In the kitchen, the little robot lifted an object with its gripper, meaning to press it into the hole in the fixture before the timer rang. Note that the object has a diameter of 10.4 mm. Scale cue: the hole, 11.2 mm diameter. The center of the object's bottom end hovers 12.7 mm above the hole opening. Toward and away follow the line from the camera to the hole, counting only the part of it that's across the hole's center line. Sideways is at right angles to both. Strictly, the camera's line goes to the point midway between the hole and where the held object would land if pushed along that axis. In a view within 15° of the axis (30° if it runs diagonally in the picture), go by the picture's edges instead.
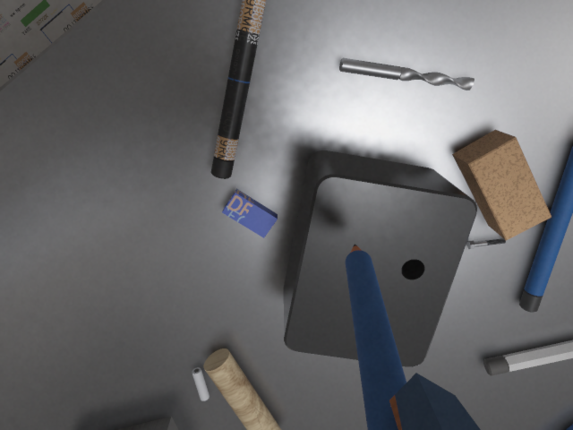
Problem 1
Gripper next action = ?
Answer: Swing the object's back end 2.8° right and 5.6° farther from the camera, pivoting on its leading end. Move the object 18.4 mm right and 31.3 mm farther from the camera. Then slide it straight in.
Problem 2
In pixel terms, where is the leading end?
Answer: [354, 245]
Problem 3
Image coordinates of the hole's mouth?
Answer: [413, 269]
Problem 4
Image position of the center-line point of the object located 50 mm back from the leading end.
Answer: [366, 302]
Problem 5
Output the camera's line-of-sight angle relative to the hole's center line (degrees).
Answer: 32.9°
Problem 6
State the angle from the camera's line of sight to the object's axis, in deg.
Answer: 21.9°
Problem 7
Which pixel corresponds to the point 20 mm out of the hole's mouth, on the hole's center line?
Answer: [426, 291]
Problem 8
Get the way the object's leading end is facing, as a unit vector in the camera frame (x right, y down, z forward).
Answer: [0.09, -0.29, 0.95]
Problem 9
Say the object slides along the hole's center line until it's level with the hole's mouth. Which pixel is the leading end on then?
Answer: [350, 233]
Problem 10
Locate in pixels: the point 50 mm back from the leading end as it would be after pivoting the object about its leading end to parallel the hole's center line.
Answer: [380, 311]
